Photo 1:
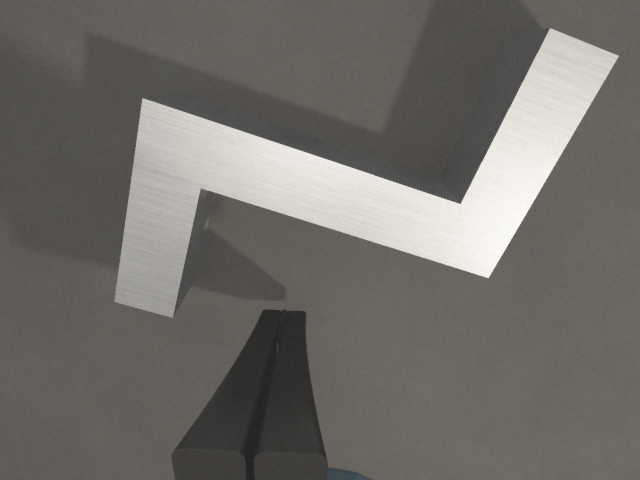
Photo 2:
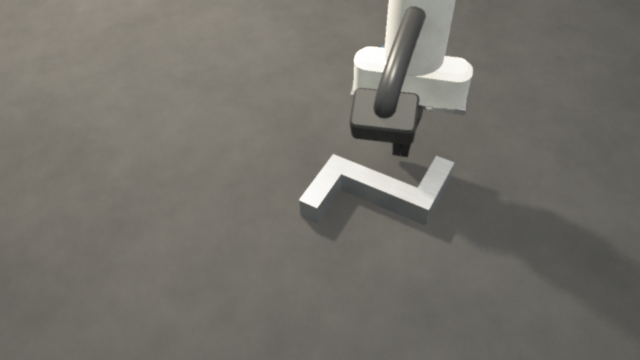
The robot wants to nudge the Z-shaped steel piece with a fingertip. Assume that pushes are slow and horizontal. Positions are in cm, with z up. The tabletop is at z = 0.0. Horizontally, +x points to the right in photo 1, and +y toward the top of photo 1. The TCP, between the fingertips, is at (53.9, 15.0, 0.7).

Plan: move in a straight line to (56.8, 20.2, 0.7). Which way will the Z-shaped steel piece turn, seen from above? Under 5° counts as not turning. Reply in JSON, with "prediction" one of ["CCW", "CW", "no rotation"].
{"prediction": "CCW"}

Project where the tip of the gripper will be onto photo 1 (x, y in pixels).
(385, 156)

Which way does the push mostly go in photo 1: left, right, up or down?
up

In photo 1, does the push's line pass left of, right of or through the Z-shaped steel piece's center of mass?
Right of it
